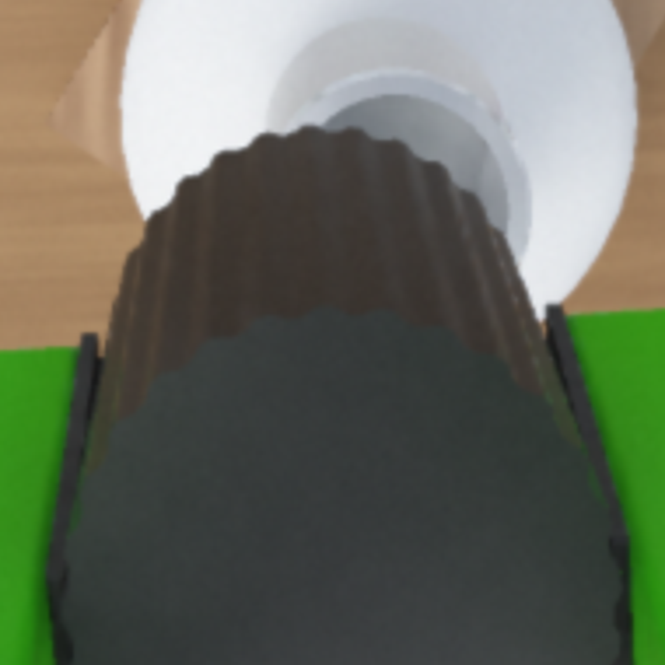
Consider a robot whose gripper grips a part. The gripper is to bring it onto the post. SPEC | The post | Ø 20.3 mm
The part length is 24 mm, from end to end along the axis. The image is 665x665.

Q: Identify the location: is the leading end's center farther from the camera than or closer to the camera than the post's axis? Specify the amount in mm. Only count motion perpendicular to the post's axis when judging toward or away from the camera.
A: Farther, 0.2 mm

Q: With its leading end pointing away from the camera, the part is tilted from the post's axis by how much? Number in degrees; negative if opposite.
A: 0

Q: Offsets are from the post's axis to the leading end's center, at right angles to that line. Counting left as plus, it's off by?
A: 6.3 mm

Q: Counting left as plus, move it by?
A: -6.3 mm

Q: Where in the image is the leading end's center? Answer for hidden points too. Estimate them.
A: [321, 343]

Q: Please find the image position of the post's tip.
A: [397, 209]

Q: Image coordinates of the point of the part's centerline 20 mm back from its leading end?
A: [337, 546]

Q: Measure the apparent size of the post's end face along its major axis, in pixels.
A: 270 px

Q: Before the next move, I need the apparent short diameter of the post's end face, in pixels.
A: 259 px

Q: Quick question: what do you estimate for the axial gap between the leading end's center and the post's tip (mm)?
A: 17.6 mm

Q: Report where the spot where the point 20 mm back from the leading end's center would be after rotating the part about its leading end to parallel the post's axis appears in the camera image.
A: [333, 547]

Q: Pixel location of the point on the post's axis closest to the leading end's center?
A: [419, 328]

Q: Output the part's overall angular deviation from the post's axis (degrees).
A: 1 deg
